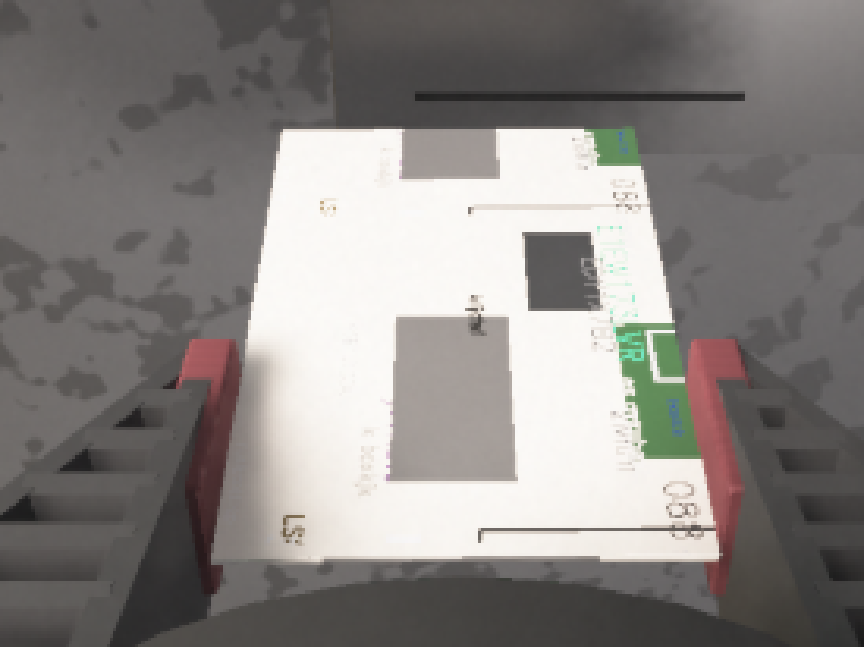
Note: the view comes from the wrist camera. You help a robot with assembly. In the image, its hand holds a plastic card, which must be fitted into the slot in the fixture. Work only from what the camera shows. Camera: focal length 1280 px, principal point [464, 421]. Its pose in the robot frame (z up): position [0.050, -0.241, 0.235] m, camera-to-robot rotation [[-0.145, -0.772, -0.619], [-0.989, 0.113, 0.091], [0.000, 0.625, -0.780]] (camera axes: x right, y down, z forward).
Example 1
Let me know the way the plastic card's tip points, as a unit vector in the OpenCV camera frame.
[-0.01, -0.69, 0.72]

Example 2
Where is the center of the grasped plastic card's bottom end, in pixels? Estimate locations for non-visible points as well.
[458, 130]

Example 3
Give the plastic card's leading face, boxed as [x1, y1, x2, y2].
[291, 127, 624, 134]

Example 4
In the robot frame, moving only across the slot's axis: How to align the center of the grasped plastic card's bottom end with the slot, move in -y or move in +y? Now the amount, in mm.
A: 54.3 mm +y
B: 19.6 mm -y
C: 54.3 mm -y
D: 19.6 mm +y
B

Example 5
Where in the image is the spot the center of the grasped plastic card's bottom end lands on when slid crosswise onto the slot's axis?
[587, 143]

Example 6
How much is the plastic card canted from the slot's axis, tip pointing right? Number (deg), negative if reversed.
0

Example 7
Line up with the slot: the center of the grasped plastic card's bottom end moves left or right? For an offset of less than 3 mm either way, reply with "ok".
Right

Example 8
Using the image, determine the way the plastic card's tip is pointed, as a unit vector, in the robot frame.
[0.09, 0.00, -1.00]

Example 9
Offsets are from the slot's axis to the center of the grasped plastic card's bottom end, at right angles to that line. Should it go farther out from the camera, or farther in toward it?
Farther out from the camera, 4.1 mm.

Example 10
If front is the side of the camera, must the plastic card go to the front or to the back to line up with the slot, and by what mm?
To the back, 4.1 mm.

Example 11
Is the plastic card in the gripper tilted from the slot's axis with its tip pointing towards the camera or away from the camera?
Towards

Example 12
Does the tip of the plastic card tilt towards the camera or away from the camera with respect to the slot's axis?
Towards

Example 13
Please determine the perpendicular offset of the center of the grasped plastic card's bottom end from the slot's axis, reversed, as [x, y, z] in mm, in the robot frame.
[-5.0, -19.6, 0.0]

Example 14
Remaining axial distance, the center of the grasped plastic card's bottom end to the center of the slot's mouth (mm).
17.1 mm

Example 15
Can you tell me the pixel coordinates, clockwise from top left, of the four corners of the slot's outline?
[419, 92], [740, 92], [739, 100], [419, 100]

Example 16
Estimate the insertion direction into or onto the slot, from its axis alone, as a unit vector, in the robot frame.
[0.00, 0.00, -1.00]

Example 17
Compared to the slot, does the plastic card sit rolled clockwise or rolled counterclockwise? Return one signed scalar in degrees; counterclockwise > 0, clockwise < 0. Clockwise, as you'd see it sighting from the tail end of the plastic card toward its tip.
0

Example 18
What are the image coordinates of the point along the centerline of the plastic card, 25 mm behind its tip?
[459, 225]

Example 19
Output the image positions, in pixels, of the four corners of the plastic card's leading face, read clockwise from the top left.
[291, 129], [624, 127], [623, 132], [292, 134]

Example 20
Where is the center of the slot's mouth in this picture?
[579, 96]
